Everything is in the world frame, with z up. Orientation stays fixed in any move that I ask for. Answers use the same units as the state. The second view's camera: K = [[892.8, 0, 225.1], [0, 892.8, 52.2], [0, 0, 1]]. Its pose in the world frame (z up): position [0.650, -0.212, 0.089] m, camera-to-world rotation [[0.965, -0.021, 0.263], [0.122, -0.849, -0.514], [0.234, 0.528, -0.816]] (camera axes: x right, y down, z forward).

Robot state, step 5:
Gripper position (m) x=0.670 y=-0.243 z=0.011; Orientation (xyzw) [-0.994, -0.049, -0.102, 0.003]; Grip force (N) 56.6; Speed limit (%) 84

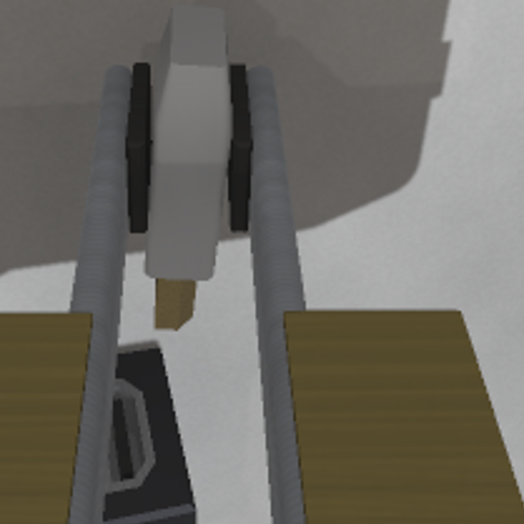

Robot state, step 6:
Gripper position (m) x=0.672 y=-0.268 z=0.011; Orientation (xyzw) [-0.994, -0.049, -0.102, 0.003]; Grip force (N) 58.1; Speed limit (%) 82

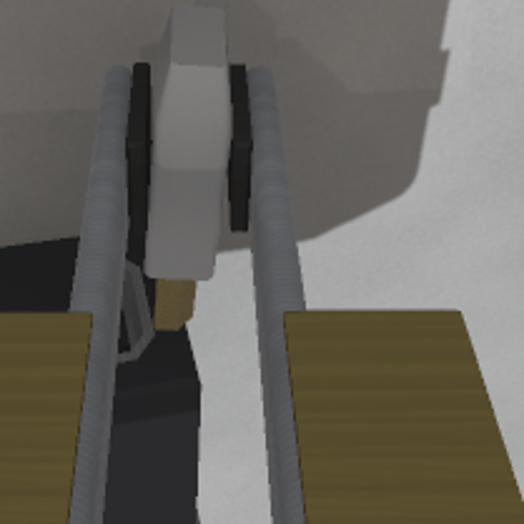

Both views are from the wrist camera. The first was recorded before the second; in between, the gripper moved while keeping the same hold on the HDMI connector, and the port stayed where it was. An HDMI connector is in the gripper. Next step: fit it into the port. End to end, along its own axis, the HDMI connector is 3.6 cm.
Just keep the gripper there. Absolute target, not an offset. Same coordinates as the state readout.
x=0.672 y=-0.268 z=0.011
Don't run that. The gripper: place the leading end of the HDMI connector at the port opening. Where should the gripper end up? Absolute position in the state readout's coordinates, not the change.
x=0.665 y=-0.270 z=0.012
